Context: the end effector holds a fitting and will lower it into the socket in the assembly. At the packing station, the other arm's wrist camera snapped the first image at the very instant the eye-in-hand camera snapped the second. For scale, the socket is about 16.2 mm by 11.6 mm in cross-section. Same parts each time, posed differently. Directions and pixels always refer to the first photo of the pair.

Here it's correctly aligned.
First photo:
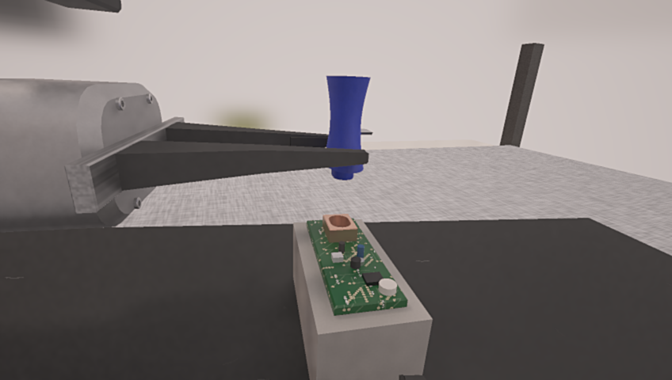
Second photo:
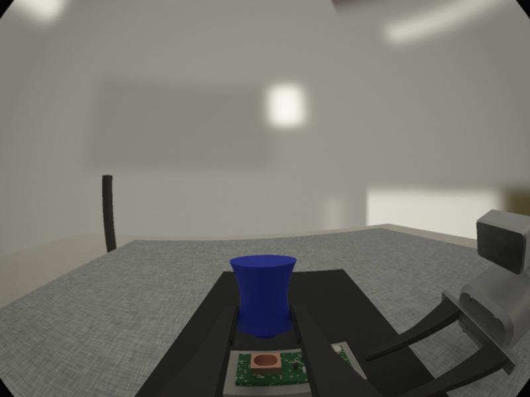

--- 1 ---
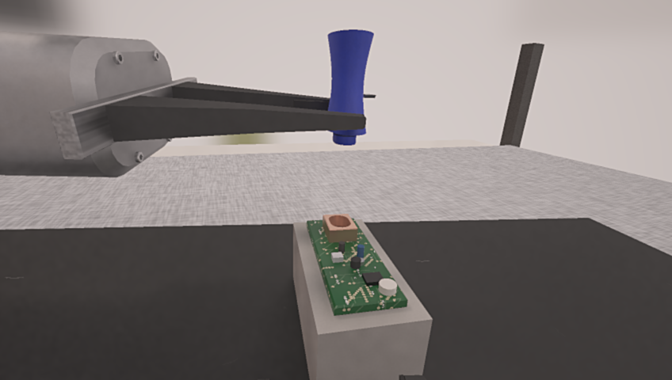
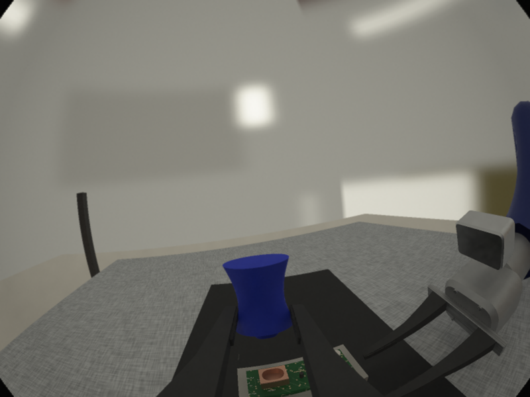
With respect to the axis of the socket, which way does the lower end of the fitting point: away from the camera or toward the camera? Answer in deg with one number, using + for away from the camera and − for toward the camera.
0
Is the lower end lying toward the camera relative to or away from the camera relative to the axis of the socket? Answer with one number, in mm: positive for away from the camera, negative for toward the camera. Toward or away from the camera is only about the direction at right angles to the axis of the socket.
0.0
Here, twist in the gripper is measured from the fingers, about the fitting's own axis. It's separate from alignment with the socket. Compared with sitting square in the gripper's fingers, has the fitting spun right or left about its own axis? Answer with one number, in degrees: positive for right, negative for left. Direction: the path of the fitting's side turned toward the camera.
7
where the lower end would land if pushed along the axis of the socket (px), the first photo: (339, 221)
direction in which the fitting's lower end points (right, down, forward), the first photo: [-0.05, 0.94, 0.33]
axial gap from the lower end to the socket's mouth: 44.5 mm
